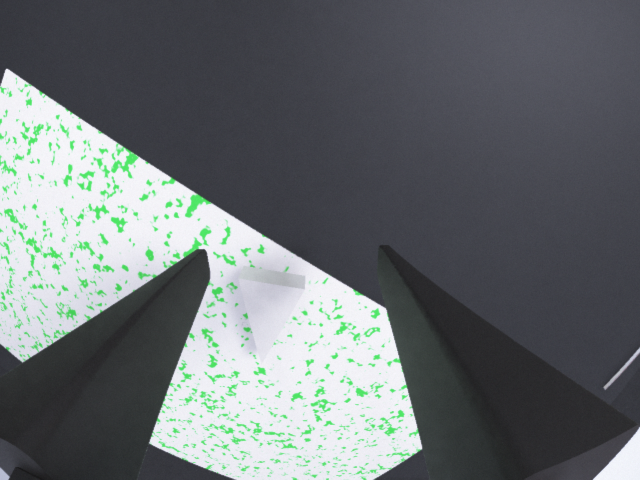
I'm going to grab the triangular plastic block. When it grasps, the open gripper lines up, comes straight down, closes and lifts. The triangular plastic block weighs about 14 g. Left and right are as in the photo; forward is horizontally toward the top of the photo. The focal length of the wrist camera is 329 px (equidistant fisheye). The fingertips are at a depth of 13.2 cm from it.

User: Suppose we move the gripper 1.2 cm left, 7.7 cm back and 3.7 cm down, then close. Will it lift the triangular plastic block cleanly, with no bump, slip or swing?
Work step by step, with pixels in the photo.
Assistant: Open fingertips: (226, 345) and (337, 345)
Their height above the table: 0.7 cm
Way in: clear.
The fingers overlap it by 0.8 cm from their tips.
Width at the pads: 0.9 cm
Once gripped, the pads press on it about 15° from head-on.
Weight: about 14 g
Center of mass: (269, 307), 3.1 cm horizontally from the middle of where it's gripped
The pads can hold that.
Answer: Yes.

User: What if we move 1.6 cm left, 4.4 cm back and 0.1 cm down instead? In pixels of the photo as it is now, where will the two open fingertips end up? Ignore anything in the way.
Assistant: (195, 340) and (336, 342)
